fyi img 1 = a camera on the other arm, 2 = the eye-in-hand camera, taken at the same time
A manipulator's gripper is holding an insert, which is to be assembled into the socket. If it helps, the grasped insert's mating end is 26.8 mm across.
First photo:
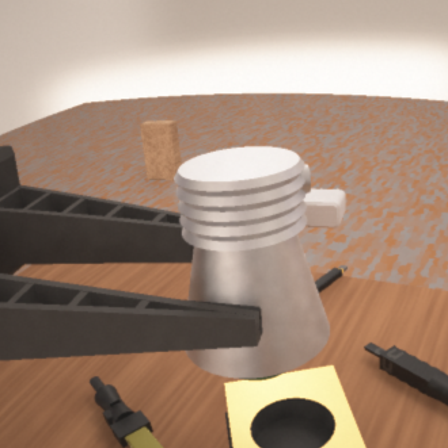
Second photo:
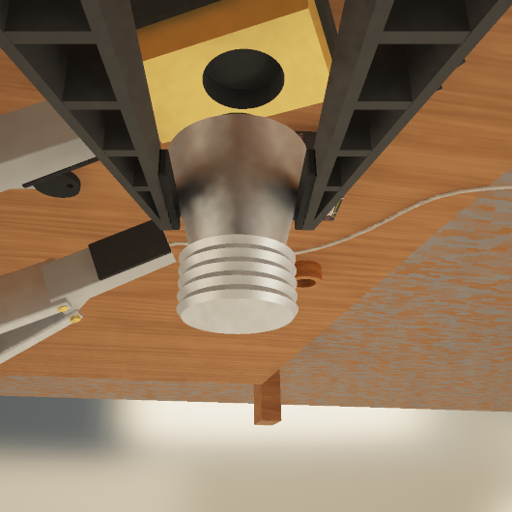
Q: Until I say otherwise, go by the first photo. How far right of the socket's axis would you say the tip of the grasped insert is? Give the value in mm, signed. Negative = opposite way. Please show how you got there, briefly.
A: Leading end at (259, 358), socket at (292, 425)
Gap along the axis ≈ 27.4 mm
Pushed straight in, it lands at (270, 428)
Its miss has a component of 22.6 px left
Scale that way ≈ 3.17 px/mm
Offset = 22.6 / 3.17 = 7.1 mm
=> -7.1
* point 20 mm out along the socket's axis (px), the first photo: (287, 376)
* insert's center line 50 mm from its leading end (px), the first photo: (240, 189)
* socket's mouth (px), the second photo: (243, 81)
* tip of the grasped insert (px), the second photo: (237, 135)
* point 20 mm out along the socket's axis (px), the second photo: (243, 130)
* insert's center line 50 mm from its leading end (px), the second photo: (237, 292)
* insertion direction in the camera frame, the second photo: [0.00, -0.91, 0.40]
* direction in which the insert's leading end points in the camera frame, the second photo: [0.00, -0.92, 0.40]
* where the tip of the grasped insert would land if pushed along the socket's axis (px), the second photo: (237, 65)

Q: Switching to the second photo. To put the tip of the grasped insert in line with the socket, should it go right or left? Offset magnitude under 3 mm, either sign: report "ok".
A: ok
